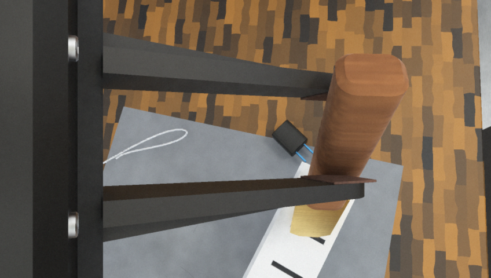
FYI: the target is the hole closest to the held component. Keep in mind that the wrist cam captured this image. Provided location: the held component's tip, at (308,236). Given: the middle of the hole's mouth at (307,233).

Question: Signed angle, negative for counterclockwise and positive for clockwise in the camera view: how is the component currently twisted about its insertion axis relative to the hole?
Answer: -26°

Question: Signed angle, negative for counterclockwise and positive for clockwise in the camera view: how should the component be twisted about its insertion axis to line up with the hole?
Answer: 26°

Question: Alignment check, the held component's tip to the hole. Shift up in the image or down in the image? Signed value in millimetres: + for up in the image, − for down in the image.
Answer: -0.2

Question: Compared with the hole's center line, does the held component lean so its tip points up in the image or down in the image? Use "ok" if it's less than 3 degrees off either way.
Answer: Down

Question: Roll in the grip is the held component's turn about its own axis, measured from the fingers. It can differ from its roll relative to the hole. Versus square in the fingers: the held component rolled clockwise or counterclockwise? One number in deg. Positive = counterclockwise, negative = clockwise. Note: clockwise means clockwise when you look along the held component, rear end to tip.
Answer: -2

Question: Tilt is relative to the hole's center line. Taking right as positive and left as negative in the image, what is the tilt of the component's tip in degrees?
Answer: -6°

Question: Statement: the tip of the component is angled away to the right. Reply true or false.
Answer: false

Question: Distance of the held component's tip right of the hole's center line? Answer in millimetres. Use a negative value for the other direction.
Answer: -0.1

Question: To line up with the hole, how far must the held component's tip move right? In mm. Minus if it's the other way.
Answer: 0.1

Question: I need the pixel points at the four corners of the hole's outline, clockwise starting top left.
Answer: (292,222), (325,240), (323,244), (290,226)

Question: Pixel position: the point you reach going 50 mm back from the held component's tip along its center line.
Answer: (319,208)

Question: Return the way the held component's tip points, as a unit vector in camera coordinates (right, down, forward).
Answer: [0.05, 0.52, 0.85]

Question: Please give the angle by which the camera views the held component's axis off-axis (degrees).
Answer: 17 degrees

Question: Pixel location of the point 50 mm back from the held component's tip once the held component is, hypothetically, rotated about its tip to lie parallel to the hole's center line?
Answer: (310,243)
